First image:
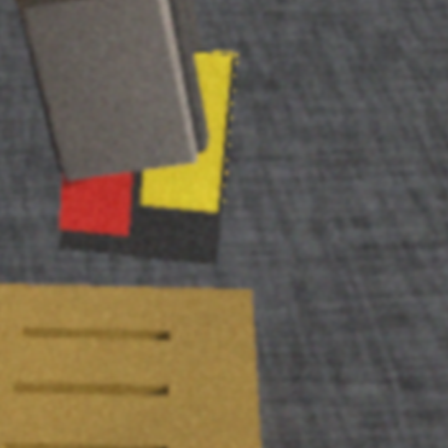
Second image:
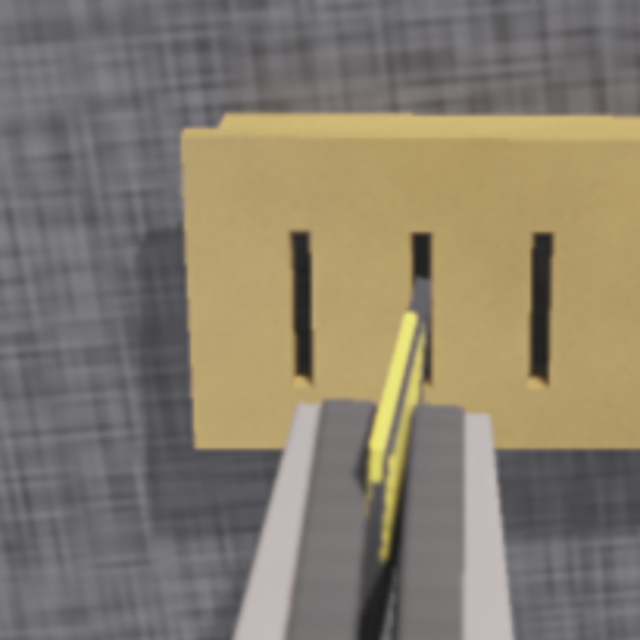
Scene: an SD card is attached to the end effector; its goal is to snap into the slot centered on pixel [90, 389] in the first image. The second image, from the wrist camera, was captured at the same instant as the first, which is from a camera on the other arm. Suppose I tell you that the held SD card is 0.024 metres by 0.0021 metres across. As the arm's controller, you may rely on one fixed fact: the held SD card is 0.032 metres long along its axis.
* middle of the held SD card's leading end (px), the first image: (138, 254)
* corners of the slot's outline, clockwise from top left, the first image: (12, 382), (169, 385), (168, 396), (11, 392)
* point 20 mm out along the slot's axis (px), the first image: (89, 278)
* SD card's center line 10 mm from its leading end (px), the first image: (142, 192)
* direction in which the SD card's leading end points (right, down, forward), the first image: [-0.07, 0.85, 0.51]
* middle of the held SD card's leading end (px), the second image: (416, 369)
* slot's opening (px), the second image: (421, 311)
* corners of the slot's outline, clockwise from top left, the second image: (410, 231), (432, 231), (432, 388), (410, 388)
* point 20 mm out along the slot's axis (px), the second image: (414, 400)
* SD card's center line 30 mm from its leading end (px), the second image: (376, 548)
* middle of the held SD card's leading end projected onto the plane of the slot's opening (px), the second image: (424, 263)
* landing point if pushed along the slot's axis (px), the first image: (137, 391)

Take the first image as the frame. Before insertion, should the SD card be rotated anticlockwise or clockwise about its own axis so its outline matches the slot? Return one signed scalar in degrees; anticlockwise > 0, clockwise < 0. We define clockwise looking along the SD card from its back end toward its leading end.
4

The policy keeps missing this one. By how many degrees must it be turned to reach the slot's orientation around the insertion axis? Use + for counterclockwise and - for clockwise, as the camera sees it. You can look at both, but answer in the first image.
4°

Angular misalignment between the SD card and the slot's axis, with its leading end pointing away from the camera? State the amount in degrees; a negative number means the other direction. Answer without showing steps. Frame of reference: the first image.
-4

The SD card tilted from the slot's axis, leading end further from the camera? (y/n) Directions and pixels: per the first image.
no

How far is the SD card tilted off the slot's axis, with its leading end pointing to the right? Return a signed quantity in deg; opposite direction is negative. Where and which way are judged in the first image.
-3

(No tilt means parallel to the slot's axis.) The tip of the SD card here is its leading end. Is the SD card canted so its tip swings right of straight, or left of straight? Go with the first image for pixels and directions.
Left

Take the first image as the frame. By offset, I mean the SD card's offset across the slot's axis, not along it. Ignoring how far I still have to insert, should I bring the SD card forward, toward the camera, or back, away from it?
I should bring it back.

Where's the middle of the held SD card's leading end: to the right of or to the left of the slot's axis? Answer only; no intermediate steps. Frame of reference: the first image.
right

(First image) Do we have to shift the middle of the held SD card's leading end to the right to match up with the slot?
no

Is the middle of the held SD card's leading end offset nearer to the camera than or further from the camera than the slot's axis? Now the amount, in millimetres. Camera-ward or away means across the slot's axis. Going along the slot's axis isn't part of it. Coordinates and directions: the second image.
nearer, 7.5 mm
